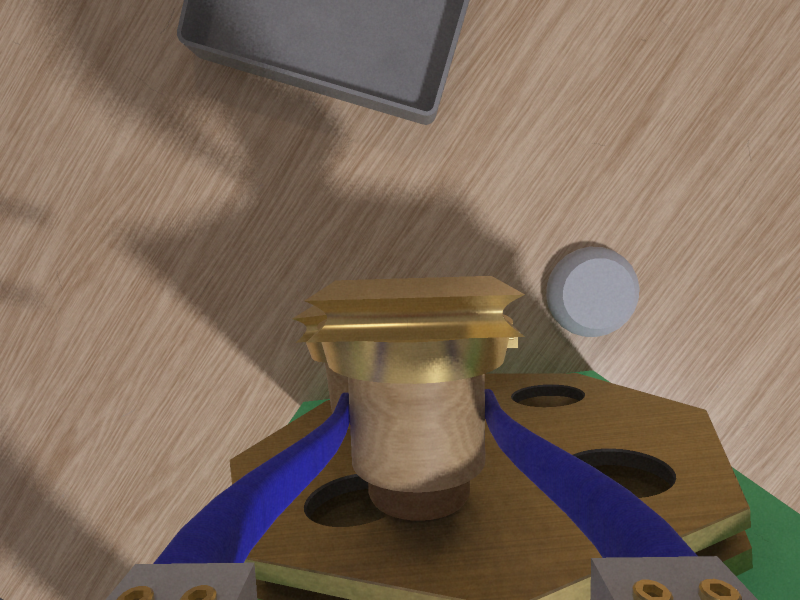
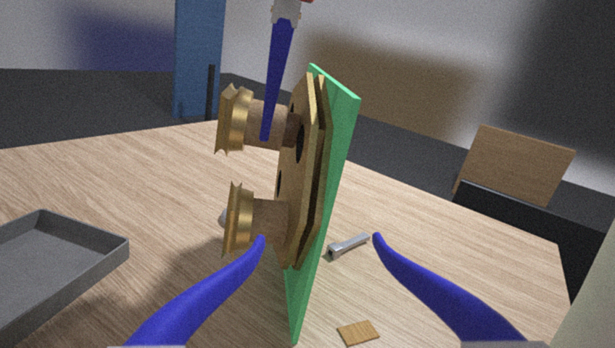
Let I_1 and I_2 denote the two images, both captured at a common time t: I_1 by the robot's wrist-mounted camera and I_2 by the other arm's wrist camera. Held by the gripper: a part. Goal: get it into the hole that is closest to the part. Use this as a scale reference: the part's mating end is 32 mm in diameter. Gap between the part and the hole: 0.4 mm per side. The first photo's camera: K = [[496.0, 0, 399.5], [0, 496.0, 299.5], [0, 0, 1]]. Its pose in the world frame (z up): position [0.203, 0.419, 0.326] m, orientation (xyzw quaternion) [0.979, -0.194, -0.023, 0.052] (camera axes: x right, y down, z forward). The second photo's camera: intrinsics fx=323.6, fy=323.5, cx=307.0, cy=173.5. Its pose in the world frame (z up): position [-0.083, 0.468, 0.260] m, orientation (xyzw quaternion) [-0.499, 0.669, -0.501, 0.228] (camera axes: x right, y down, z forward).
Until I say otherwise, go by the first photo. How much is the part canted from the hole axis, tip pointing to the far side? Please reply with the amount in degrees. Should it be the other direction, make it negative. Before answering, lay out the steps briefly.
Tip at (419, 492)
50 mm back along its center line: (414, 337)
If it were straight, that would be at (400, 337)
The difference has a component of 1.2 px to the near side
At about 0.66 px/mm, that's 1.2 / 0.66 = 1.8 mm
Its back end leans asin(1.8 / 50) = 2° that way, so its tip points to the far side
=> 2
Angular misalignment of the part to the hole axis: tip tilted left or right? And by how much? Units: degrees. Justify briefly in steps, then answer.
Tip at (419, 492)
50 mm back along its center line: (414, 337)
If it were straight, that would be at (400, 337)
The difference has a component of 13.8 px right
At about 3.28 px/mm, that's 13.8 / 3.28 = 4.2 mm
Its back end leans asin(4.2 / 50) = 5° that way, so its tip points left
=> left, 5°
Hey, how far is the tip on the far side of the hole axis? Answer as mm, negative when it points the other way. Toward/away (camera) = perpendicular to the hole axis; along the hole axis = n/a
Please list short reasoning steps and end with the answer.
The first photo: tip at (419, 492), hole at (356, 497)
The second photo: tip at (296, 131), hole at (299, 144)
Let g be the gap along the axis, d the offset away from the first photo's camera, and s the offset to the right in the first photo
s ≈ 20.1 mm
In the first photo it looks -2.2 mm out along the axis: 0.89 g + 0.45 d - 0.03 s = -2.2
In the second photo it looks -10.7 mm across the axis (down is positive): 0.98 d - 0.21 s = -10.7
Solving: g = 1.5 mm, d = -6.6 mm
=> -6.6
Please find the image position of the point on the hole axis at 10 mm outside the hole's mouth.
(352, 467)
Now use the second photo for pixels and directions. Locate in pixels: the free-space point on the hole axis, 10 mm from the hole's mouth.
(288, 142)
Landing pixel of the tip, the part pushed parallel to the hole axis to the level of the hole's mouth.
(298, 131)
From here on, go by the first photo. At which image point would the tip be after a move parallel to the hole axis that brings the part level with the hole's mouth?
(419, 497)
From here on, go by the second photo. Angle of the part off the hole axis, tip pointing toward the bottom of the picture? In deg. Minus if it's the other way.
3
